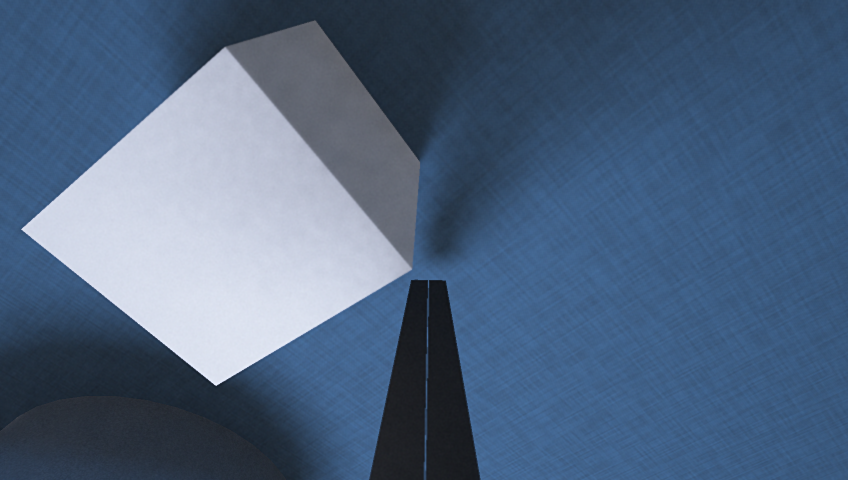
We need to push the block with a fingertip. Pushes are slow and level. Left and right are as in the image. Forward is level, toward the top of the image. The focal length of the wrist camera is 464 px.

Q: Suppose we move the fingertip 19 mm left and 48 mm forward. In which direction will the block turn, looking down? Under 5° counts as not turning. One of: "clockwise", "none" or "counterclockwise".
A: counterclockwise
